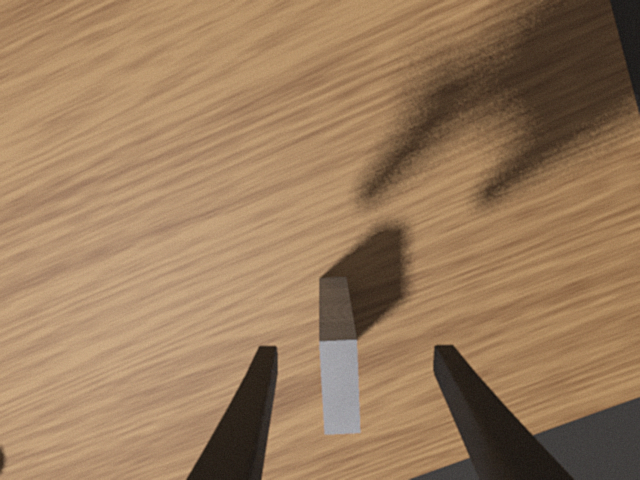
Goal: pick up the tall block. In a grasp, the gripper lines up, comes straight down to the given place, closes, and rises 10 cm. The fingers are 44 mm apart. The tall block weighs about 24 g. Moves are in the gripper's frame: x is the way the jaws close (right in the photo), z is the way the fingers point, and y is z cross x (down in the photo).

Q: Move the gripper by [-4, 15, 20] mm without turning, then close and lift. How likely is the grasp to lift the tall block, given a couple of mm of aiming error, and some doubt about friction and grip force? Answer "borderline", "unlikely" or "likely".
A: borderline

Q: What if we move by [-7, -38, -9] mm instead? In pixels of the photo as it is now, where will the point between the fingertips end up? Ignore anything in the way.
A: [330, 235]

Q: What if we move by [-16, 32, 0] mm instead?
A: [301, 456]

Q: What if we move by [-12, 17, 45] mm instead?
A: [313, 344]

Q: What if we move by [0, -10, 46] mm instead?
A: [347, 274]

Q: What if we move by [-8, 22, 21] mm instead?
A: [325, 389]

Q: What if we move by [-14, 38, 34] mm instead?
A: [310, 408]
